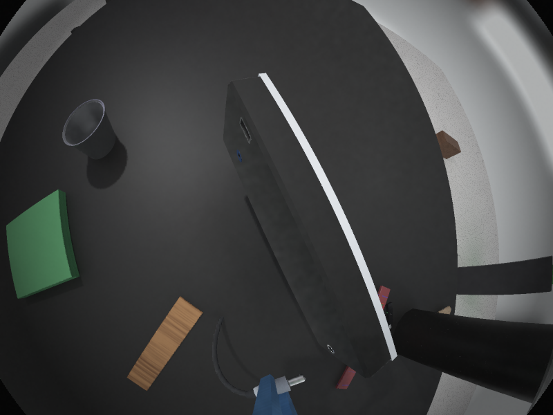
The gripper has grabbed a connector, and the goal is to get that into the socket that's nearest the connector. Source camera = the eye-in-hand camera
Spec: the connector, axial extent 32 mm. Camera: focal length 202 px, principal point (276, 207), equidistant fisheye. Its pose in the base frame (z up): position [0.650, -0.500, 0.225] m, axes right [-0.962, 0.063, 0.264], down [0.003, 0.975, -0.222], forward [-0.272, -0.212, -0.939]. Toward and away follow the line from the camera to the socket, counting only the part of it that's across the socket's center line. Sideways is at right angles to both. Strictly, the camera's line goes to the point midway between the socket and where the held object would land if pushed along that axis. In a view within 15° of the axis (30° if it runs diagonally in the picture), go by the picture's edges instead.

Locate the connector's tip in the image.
(304, 376)

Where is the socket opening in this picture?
(330, 349)

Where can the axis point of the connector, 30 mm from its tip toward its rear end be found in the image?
(258, 392)

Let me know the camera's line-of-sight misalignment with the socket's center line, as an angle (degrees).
77 deg

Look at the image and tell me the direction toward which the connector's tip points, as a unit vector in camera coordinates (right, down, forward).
[0.94, -0.26, 0.22]

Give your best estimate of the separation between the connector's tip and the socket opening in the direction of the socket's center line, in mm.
26 mm

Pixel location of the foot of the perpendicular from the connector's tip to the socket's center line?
(298, 369)

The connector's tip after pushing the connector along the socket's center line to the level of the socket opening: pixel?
(338, 354)

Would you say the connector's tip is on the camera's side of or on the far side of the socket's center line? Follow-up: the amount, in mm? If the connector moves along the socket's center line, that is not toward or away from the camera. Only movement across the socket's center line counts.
Hard to tell from this view: probably between 12 mm to the camera's side and 1 mm to the far side. I'd look again from closer, or from another side.

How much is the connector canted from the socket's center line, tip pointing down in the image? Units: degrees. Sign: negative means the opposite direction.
10

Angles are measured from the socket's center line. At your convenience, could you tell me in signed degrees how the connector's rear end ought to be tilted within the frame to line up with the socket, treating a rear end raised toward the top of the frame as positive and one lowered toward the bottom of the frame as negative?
-10°

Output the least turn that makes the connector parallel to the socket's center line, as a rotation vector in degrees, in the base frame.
[2, -5, 8]

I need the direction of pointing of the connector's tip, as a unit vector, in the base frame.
[-0.96, -0.25, 0.10]

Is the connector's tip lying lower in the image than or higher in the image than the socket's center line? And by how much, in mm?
Lower, 7 mm

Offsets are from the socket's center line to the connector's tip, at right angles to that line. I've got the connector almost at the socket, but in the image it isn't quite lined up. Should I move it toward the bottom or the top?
top

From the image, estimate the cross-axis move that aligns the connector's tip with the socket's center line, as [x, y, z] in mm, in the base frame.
[0.0, -0.1, -10.3]

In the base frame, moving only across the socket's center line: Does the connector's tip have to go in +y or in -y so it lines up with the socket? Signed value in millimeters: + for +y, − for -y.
0

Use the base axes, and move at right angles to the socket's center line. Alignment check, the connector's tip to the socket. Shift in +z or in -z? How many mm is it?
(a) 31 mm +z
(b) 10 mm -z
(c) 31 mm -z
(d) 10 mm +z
b

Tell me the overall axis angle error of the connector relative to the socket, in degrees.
10 deg
